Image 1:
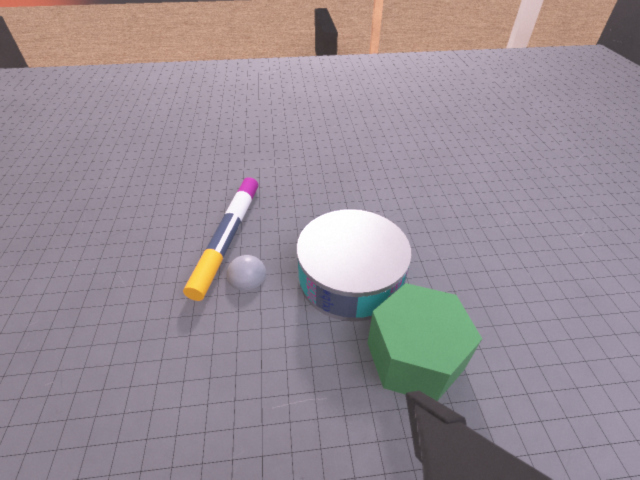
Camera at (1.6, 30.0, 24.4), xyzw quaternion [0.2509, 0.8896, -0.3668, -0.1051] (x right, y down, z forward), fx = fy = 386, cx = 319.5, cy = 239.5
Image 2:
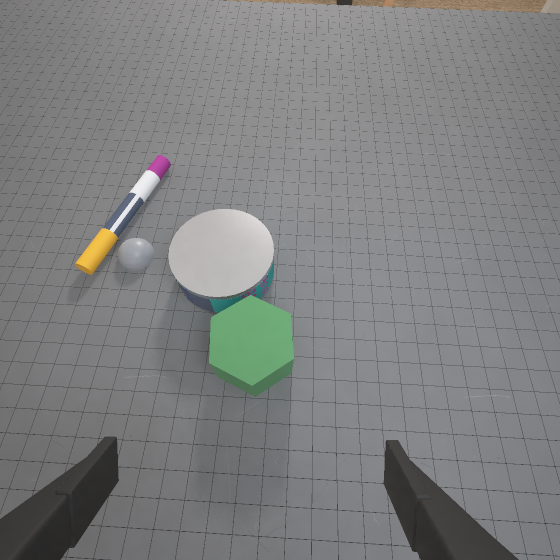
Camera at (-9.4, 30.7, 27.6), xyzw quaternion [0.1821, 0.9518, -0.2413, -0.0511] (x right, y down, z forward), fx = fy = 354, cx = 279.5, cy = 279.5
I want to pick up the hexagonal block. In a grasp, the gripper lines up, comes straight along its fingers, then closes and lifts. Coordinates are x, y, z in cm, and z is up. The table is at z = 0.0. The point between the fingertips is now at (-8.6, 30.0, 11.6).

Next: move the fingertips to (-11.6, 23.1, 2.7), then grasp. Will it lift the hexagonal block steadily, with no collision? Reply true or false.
true

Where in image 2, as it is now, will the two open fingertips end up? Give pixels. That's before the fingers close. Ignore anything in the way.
(191, 347) and (339, 349)

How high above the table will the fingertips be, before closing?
2.7 cm
